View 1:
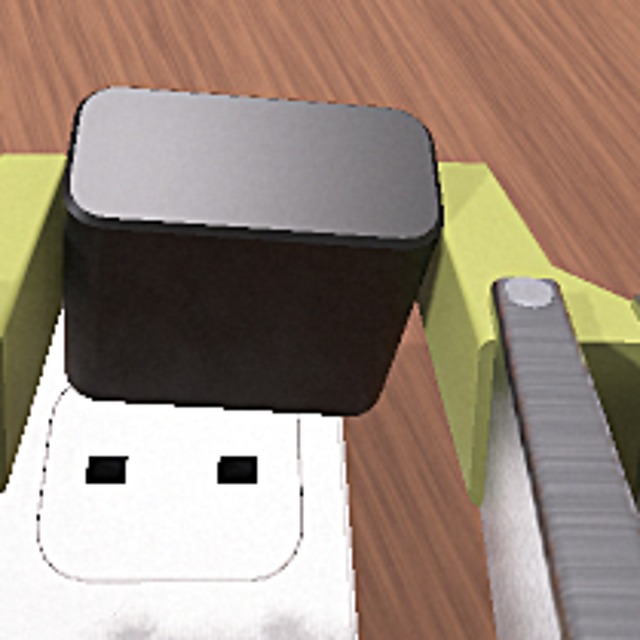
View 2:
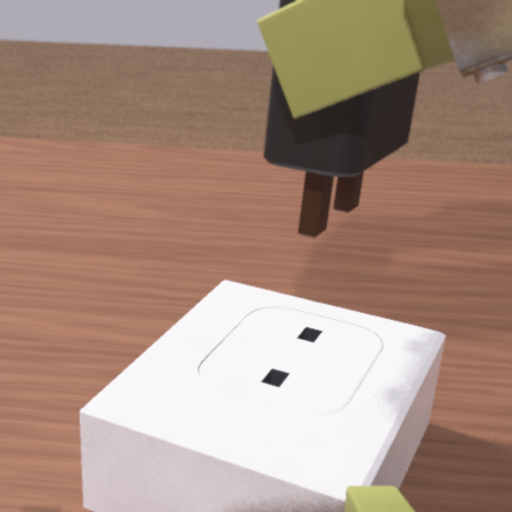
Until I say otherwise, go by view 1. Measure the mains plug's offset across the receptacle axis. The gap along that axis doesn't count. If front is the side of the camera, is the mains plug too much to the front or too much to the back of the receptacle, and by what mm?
Too much to the front, 3 mm.

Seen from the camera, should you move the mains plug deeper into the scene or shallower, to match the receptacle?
Deeper

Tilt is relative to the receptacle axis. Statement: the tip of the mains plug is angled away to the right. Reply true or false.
false

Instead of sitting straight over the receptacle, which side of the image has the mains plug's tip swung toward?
Left

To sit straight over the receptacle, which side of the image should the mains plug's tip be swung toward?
Right

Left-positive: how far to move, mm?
7 mm

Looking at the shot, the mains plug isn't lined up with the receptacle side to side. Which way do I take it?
Left
